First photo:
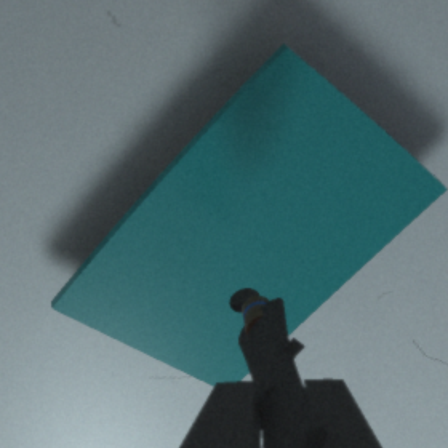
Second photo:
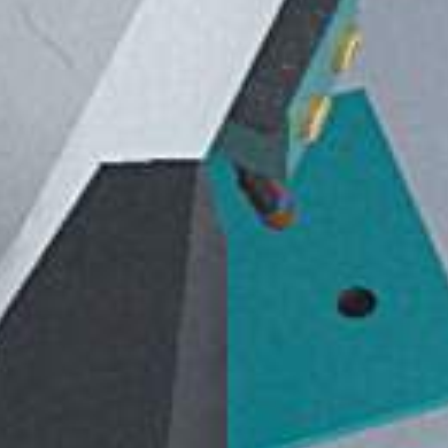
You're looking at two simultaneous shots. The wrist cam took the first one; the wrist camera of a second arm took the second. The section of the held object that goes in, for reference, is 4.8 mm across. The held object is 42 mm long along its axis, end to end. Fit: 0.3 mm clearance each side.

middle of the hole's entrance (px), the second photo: (356, 302)
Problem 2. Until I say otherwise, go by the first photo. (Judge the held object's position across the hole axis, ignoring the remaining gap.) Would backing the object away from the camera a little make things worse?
No
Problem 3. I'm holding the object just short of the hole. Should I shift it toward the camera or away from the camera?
I should shift it away from the camera.
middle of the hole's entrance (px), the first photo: (244, 300)
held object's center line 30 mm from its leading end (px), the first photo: (281, 404)
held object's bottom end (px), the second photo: (282, 221)
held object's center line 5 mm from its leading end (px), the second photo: (267, 196)
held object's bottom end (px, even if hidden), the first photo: (256, 305)
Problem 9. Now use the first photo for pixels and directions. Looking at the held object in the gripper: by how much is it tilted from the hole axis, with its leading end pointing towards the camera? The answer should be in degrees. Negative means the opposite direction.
-18
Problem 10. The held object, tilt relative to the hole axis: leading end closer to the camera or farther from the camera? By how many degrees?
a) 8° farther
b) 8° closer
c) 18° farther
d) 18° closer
c
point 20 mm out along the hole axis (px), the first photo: (274, 380)
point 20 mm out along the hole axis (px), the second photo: (347, 203)
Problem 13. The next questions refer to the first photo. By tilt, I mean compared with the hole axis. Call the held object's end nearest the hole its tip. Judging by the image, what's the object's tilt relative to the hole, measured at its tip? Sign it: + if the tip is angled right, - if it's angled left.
3°
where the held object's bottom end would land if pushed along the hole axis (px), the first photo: (238, 257)
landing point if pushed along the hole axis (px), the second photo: (290, 283)
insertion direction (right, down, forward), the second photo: [0.00, 0.63, 0.78]
